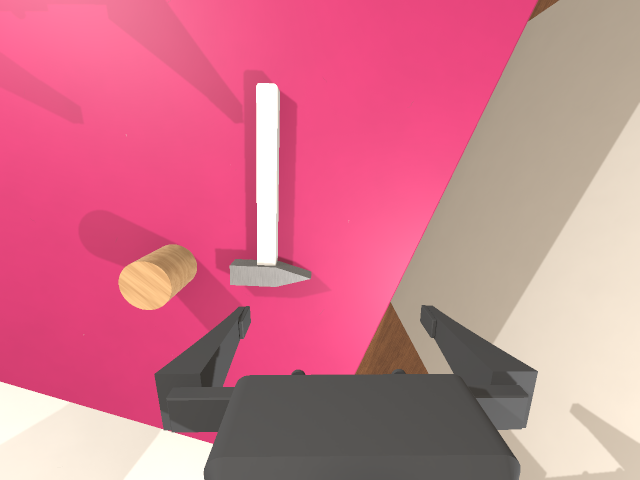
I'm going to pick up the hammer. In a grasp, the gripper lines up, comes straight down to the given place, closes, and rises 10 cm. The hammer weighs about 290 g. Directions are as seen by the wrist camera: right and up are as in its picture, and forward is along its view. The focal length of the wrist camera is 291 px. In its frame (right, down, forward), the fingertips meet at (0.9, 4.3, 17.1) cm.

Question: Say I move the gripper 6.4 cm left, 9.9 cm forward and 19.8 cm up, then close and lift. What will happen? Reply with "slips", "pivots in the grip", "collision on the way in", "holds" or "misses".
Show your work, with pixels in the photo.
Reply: Open fingertips: (206, 73) and (314, 73)
Their height above the table: 1.0 cm
Way in: clear.
Between the pads: nothing. They close 0.4 cm to the side of it.
Answer: misses

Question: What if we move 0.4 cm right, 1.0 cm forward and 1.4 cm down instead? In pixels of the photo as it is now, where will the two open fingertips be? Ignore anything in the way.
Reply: (260, 332) and (421, 331)

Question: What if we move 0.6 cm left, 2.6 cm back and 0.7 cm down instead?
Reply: (225, 341) and (425, 339)
